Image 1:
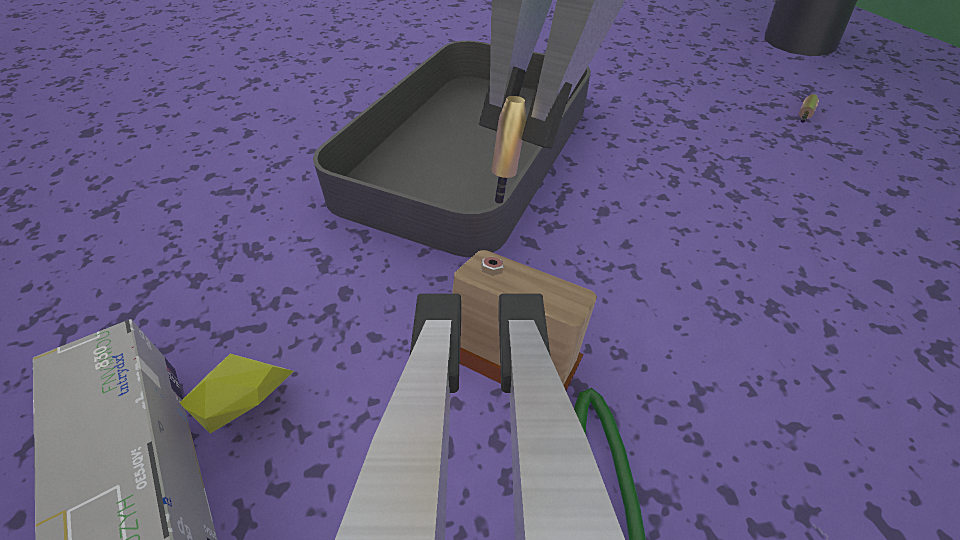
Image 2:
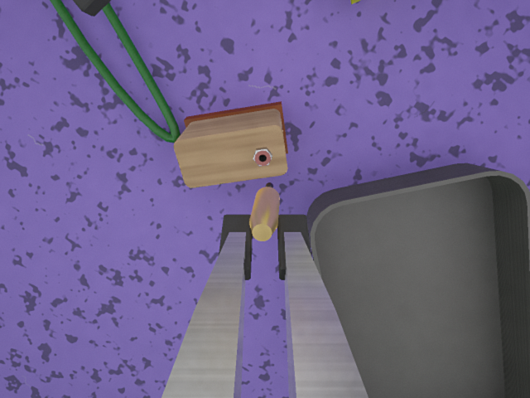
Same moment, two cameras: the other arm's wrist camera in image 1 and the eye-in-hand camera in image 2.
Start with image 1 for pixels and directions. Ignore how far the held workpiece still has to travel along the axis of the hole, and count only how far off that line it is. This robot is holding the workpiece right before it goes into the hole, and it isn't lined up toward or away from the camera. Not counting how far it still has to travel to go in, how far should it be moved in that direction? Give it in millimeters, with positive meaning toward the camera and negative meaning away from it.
+4.0 mm
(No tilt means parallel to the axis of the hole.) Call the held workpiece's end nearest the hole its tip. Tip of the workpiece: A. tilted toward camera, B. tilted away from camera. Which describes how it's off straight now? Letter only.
B
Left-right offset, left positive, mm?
1.6 mm
